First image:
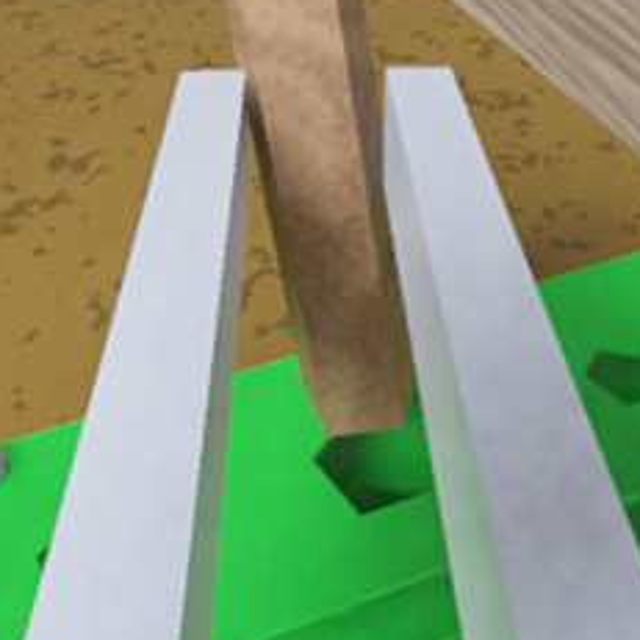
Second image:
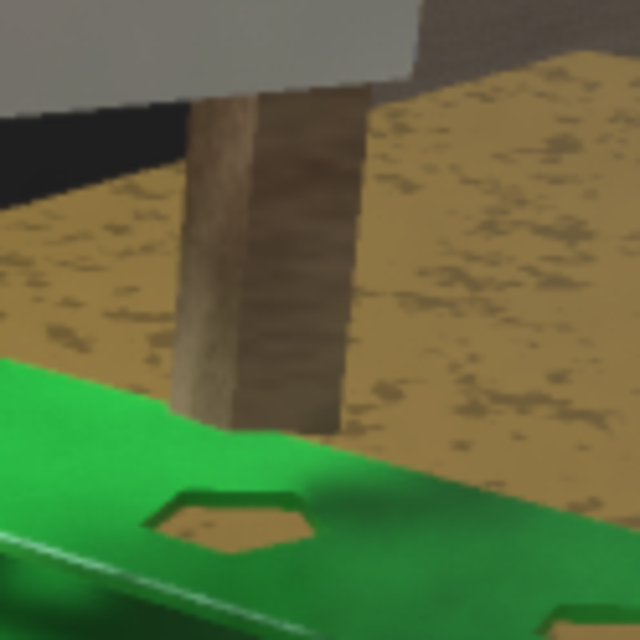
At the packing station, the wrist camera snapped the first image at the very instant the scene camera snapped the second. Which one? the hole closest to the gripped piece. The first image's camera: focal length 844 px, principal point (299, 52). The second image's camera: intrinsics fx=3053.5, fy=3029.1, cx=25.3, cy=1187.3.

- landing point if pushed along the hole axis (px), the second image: (259, 506)
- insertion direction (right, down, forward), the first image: [0.08, 0.89, 0.45]
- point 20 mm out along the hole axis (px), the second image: (241, 315)
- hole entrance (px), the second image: (235, 518)

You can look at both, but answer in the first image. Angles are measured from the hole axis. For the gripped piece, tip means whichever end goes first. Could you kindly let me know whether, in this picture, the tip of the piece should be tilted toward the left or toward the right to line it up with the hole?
The tip should be tilted toward the left.
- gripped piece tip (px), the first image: (361, 393)

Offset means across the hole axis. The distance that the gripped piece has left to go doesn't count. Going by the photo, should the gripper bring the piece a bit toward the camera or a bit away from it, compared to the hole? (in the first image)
A bit toward the camera, 3.9 mm.

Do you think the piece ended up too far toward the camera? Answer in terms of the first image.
No

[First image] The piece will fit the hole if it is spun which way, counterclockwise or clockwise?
counterclockwise
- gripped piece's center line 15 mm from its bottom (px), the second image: (276, 260)
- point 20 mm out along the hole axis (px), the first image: (372, 358)
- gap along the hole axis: 8.9 mm
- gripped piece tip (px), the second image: (262, 418)
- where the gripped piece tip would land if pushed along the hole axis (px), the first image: (364, 434)

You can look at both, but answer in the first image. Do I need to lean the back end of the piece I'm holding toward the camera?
Yes.

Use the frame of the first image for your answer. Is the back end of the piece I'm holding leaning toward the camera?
No.
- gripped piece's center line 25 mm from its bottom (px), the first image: (336, 249)
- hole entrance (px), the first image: (377, 456)
